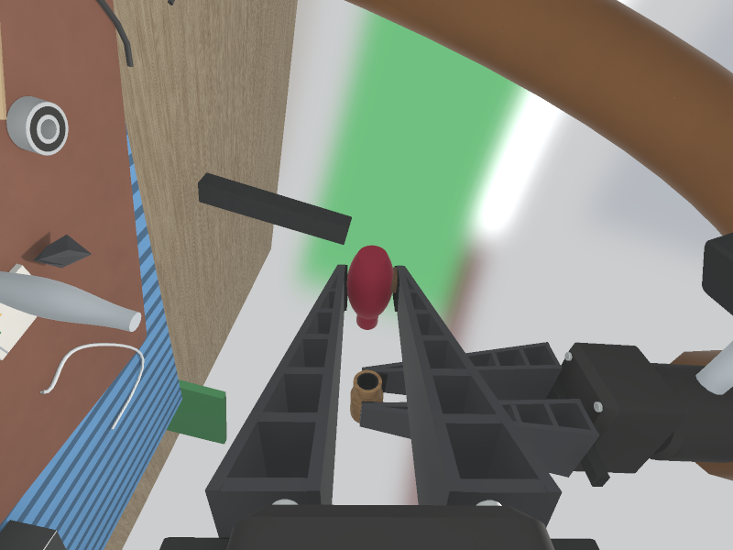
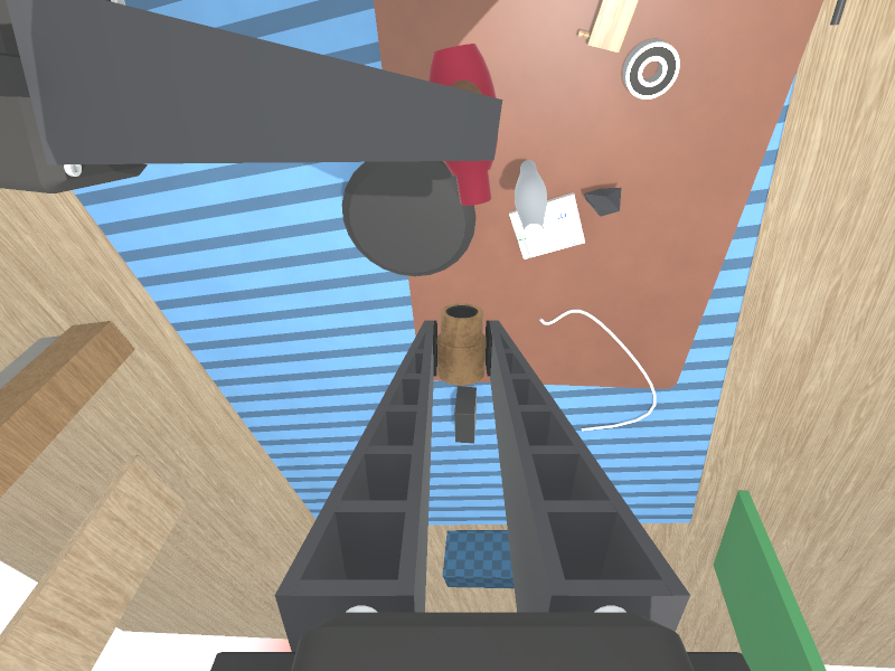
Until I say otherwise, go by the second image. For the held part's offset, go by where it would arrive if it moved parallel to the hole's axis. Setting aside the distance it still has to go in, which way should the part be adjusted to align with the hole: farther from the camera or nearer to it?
Nearer
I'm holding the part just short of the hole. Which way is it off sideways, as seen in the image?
Right.
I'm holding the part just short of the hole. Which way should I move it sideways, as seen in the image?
Left.
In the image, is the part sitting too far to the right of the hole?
Yes
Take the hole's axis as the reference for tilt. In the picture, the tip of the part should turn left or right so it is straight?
left
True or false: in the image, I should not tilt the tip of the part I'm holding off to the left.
False
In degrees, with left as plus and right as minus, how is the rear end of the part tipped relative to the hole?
+10°
